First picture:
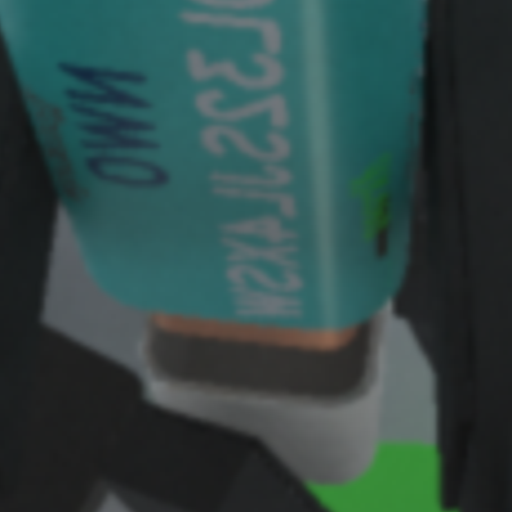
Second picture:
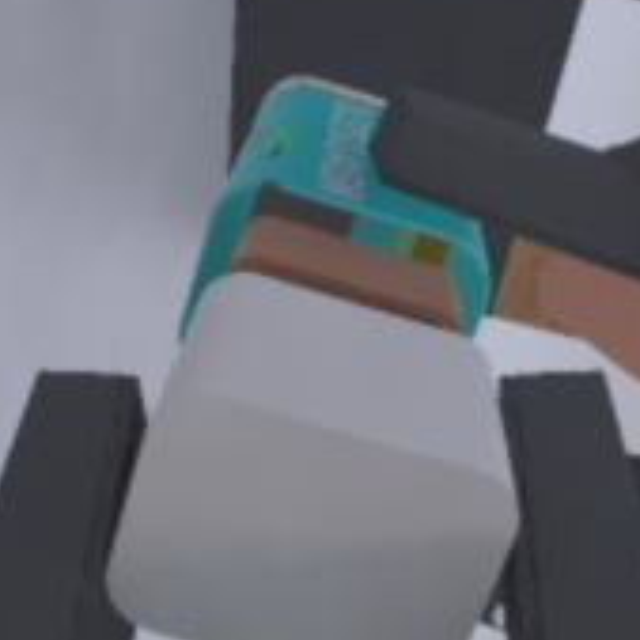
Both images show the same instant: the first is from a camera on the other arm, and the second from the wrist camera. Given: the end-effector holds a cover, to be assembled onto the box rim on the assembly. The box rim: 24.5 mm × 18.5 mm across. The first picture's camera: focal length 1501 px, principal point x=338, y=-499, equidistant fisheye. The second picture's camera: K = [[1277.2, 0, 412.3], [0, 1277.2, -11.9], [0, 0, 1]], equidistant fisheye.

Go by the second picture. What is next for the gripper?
It's lined up and straight, so push it straight on.
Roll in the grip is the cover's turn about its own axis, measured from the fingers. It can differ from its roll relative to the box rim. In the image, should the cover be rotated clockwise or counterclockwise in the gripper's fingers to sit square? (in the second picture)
counterclockwise
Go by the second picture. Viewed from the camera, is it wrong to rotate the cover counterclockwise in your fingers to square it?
No
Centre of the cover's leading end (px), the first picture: x=272, y=266
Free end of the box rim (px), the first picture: x=267, y=219
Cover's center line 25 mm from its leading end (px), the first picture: x=282, y=355
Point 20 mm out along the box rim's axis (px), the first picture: x=278, y=303
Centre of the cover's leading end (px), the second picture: x=324, y=408
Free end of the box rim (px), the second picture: x=326, y=365
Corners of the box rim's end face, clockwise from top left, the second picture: x=234, y=248, x=470, y=319, x=413, y=473, x=187, y=406
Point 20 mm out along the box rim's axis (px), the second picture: x=314, y=456
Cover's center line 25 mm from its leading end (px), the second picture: x=309, y=545
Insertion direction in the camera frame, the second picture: [-0.01, -0.12, 0.99]
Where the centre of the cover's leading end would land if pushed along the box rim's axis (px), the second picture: x=329, y=366
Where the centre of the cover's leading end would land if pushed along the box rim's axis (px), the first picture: x=266, y=223
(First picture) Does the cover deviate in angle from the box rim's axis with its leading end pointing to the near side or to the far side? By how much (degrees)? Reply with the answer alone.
Near side, 0.2°
